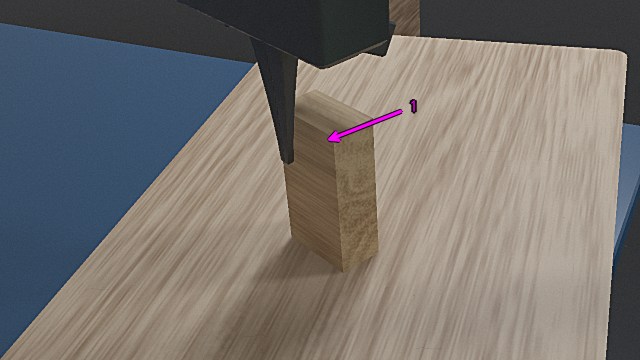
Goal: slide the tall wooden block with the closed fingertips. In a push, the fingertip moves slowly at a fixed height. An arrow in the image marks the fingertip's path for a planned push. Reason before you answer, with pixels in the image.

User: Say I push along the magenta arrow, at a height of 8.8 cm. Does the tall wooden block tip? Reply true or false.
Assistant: Center of mass: (329, 181)
Path: (400, 111) to (329, 139)
The push is 8.8 cm up, and the edge of the base is 1.7 cm past the center of mass.
Tipping takes table friction over about 0.2, and most tables have more.
Answer: true
